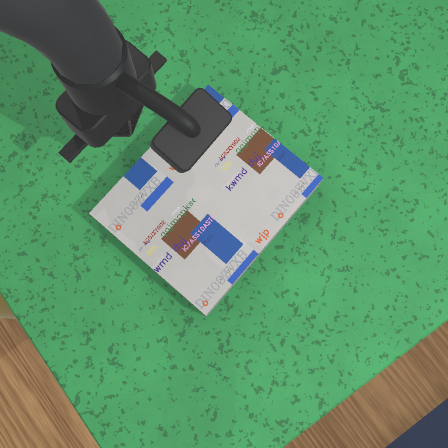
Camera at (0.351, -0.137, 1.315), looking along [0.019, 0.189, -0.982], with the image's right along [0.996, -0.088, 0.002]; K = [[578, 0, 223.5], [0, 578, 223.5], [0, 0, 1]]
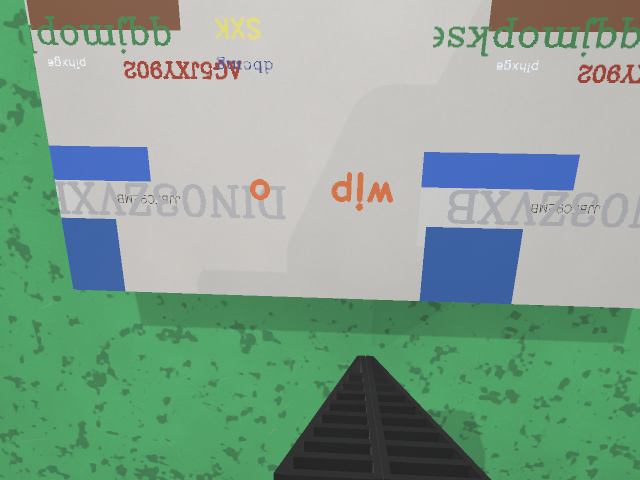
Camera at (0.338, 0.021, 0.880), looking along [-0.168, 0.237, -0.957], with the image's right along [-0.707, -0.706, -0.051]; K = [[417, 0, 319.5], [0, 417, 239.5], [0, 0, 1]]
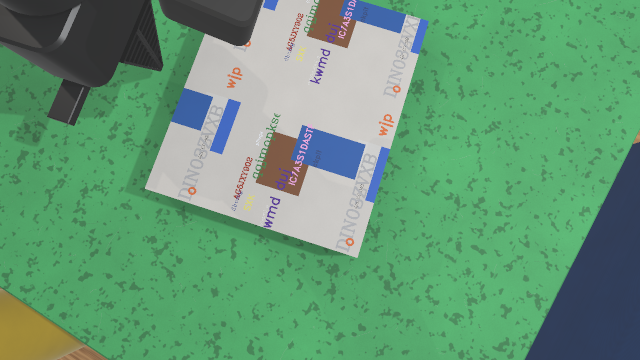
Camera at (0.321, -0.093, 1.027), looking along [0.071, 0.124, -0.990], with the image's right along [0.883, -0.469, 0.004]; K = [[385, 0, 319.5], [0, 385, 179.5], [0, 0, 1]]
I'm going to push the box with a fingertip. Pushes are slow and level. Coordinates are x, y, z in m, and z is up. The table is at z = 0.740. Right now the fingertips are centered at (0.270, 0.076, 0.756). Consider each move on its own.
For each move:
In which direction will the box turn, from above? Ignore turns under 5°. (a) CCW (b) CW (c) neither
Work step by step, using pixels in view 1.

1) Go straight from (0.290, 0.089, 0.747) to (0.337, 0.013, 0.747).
Center of mass: (207, 199)
Path: (145, 119) to (195, 186)
Looking along the push, its line passes 0.001 m right of the center of mass.
That leaves almost no lever to turn it.
Answer: c

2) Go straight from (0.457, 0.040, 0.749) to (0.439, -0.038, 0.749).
Center of mass: (207, 199)
Path: (310, 150) to (301, 227)
Looking along the push, its line passes 0.097 m left of the center of mass.
Pushing on the left turns it clockwise.
Answer: b

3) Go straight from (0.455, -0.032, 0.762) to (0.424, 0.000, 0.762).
Center of mass: (207, 199)
Path: (319, 216) to (284, 187)
Looking along the push, its line passes 0.057 m right of the center of mass.
Pushing on the right turns it counterclockwise.
Answer: a

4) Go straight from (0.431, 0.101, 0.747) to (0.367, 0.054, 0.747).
Center of mass: (207, 199)
Path: (278, 97) to (221, 145)
Looking along the push, its line passes 0.036 m right of the center of mass.
Pushing on the right turns it counterclockwise.
Answer: a

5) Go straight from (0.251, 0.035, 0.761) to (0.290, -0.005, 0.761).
Center of mass: (207, 199)
Path: (107, 168) to (149, 204)
Looking along the push, its line passes 0.042 m right of the center of mass.
Pushing on the right turns it counterclockwise.
Answer: a

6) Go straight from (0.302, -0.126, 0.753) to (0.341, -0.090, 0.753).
Center of mass: (207, 199)
Path: (170, 328) to (207, 286)
Looking along the push, its line passes 0.059 m right of the center of mass.
Pushing on the right turns it counterclockwise.
Answer: a
